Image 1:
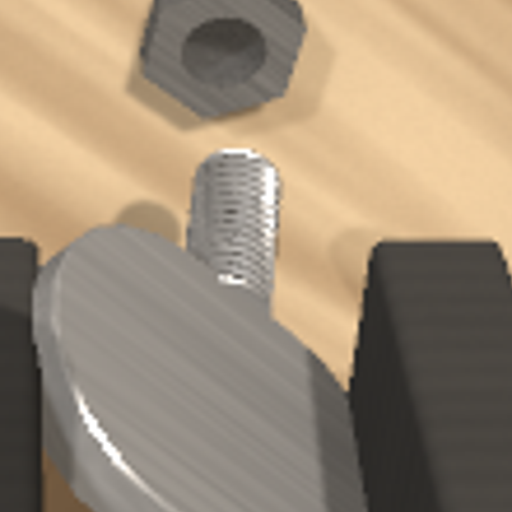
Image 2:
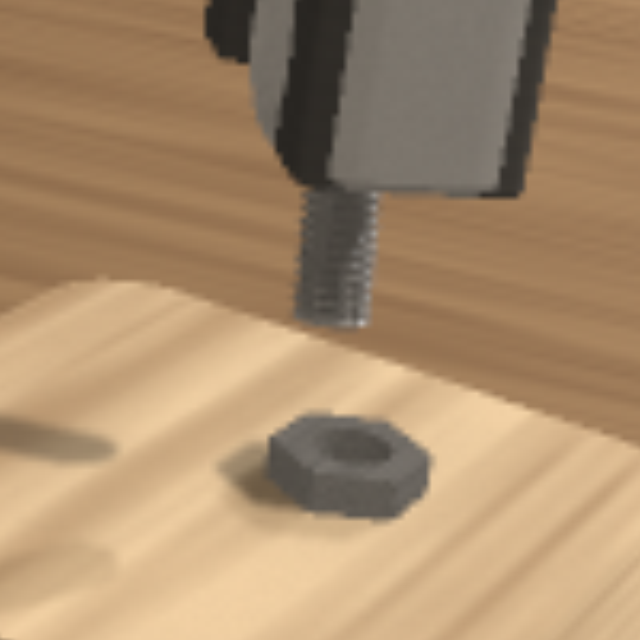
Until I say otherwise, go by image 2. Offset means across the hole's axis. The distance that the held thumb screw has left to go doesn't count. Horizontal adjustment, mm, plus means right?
4 mm

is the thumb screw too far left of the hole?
yes

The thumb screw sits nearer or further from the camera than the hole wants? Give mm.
Nearer, 1 mm.

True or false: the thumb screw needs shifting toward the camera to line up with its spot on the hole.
False

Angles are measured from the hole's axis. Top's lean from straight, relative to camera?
10° away from the camera.

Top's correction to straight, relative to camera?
10° toward the camera.
